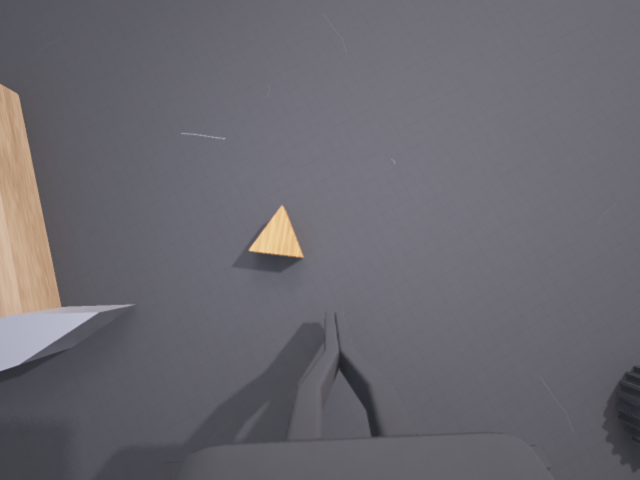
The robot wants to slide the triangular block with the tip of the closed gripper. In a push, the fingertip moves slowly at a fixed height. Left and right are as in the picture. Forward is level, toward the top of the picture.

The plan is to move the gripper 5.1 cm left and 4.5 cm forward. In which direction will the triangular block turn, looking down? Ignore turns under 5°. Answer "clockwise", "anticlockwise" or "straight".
clockwise

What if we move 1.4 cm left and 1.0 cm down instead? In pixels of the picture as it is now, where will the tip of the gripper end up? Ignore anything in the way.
[312, 317]
